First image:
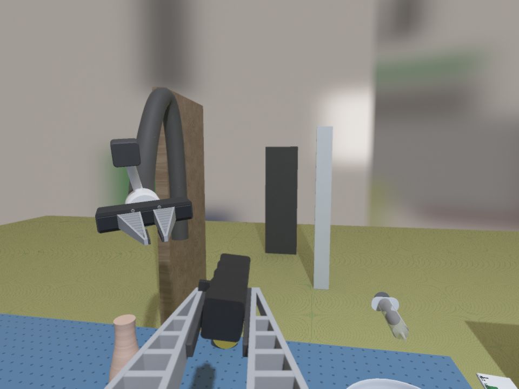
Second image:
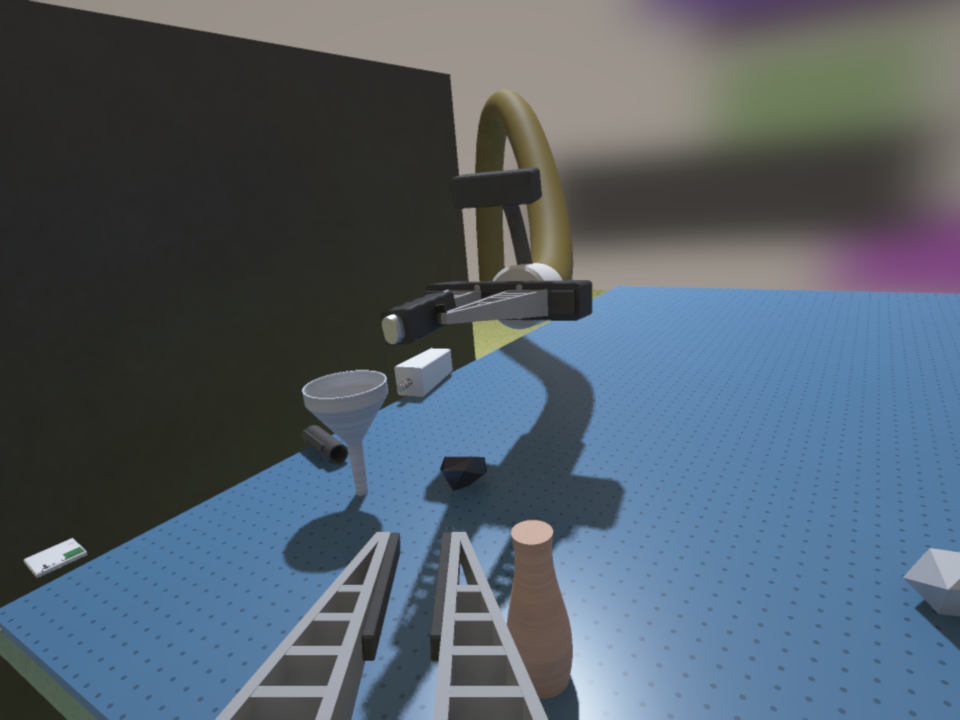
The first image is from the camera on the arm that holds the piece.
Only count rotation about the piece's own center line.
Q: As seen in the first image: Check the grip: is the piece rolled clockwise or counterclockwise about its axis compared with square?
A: Clockwise
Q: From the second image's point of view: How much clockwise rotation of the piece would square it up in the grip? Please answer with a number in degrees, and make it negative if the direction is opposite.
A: 7.1
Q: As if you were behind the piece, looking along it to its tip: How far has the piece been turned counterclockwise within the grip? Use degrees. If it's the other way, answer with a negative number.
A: -7.1
